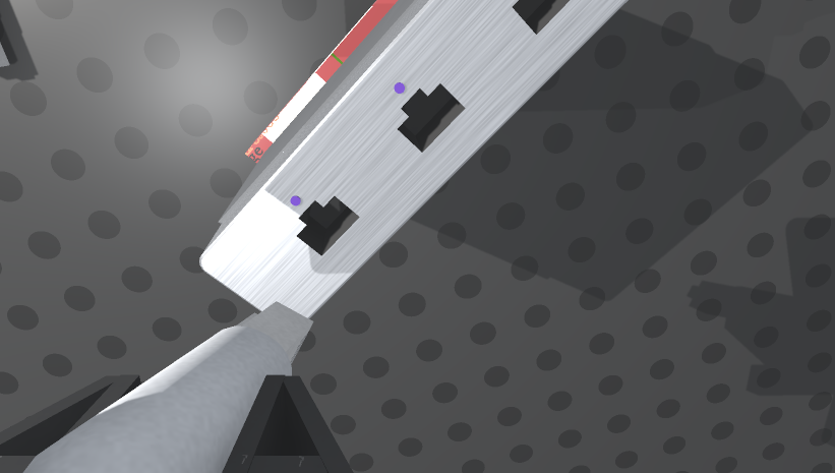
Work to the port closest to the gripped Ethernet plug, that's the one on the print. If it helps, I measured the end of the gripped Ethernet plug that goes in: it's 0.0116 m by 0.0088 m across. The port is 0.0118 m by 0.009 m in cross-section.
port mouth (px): x=328, y=226
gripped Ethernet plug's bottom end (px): x=279, y=342
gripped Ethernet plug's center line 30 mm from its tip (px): x=186, y=433
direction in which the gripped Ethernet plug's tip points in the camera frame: [0.08, -0.10, 0.99]
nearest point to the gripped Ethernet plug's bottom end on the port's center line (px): x=316, y=302
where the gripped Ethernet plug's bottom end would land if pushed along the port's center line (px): x=299, y=258
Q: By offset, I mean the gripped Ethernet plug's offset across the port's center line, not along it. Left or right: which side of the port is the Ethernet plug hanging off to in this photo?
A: left
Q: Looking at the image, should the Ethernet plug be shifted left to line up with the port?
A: No
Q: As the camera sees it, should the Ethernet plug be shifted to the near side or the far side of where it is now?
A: the near side
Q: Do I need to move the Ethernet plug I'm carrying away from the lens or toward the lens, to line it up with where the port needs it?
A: I need to move it toward the lens.
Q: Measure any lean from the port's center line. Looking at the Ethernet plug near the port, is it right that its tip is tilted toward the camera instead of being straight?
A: No
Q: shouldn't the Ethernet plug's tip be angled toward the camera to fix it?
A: yes
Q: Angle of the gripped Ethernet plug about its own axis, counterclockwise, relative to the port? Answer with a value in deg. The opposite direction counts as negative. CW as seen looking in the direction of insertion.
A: 16
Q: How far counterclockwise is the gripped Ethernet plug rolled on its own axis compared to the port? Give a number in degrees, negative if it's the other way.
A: 16
